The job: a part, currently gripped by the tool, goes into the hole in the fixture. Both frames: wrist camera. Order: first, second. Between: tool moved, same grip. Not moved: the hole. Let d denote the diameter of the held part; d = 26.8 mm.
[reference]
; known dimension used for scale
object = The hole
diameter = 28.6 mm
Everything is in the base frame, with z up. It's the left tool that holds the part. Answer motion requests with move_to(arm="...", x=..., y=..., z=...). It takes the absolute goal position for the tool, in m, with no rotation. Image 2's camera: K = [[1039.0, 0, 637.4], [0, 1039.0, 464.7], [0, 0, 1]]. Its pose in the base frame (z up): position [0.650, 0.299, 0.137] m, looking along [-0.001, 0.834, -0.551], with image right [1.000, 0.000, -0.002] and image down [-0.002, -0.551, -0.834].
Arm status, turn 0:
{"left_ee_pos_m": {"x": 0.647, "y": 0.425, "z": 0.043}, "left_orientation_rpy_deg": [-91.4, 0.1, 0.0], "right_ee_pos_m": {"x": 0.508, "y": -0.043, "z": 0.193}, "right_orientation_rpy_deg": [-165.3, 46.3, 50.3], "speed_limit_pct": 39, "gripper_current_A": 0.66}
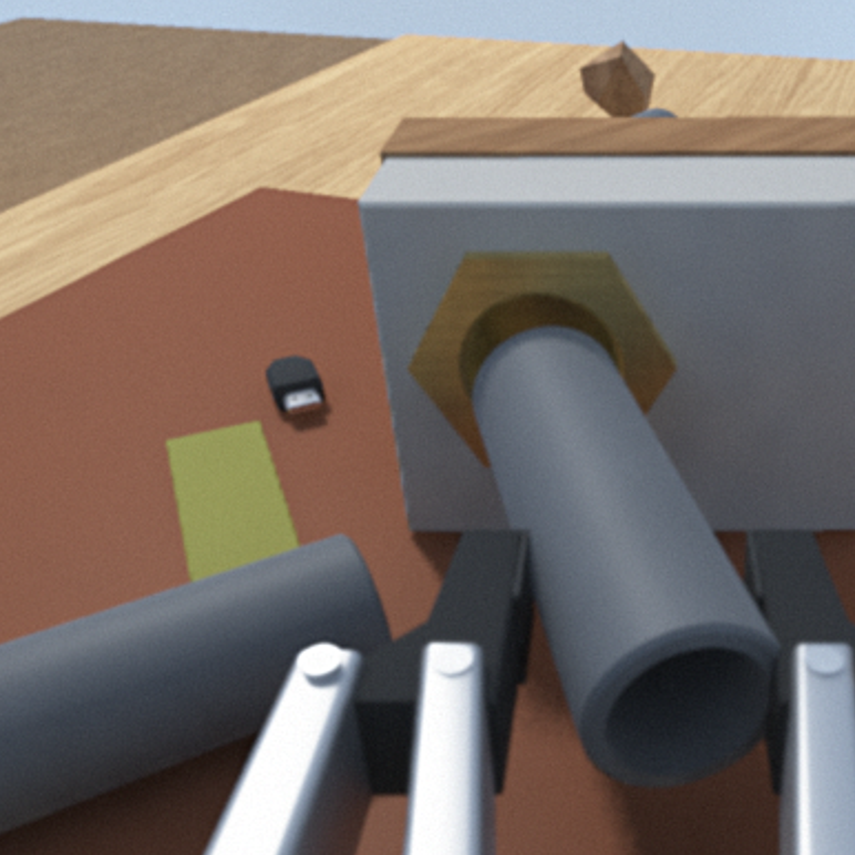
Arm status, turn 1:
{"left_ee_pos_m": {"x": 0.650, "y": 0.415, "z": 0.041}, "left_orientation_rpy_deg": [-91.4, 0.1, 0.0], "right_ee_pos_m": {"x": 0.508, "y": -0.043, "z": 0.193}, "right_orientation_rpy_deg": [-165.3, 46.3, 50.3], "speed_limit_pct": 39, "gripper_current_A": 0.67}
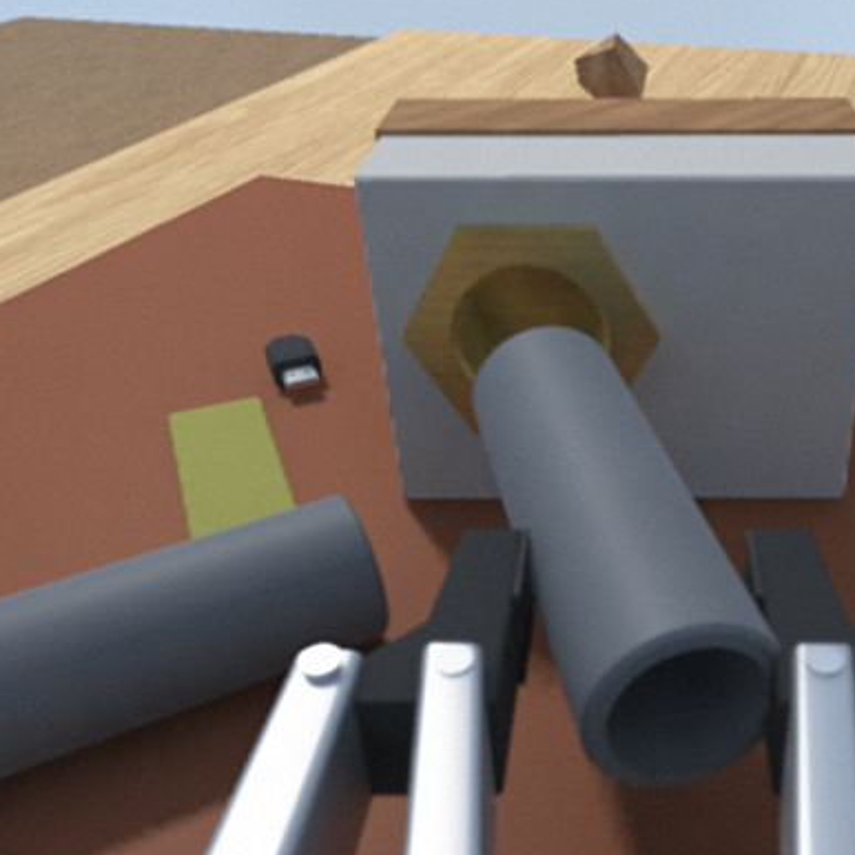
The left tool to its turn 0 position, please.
move_to(arm="left", x=0.647, y=0.425, z=0.043)
